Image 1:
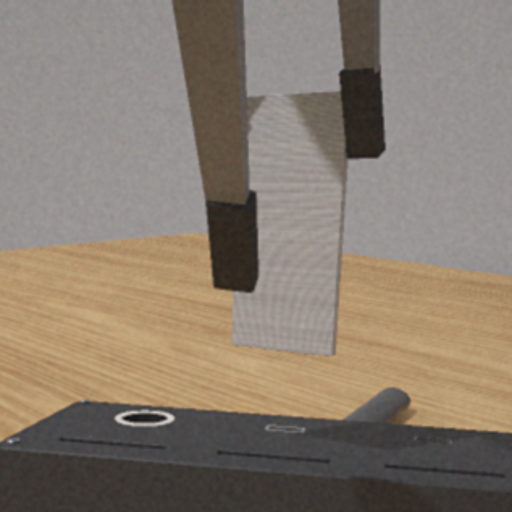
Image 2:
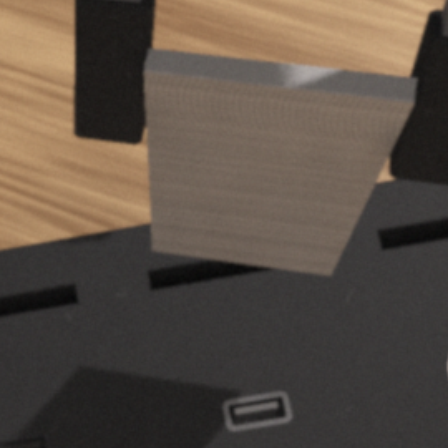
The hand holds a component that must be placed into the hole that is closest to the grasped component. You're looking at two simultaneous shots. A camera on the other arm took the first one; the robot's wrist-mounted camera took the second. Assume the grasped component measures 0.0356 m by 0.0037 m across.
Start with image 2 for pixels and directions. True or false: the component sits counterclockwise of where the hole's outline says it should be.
False.
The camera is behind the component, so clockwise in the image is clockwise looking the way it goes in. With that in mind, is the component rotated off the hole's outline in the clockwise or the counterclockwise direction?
It's rotated off in the clockwise direction.
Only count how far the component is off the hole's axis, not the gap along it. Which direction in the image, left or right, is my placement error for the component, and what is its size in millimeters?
Right, 2.6 mm
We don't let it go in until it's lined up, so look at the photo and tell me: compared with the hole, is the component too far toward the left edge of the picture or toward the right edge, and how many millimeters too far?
Toward the right edge, 2.6 mm
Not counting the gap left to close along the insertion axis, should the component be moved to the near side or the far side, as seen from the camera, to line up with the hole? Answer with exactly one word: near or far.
far
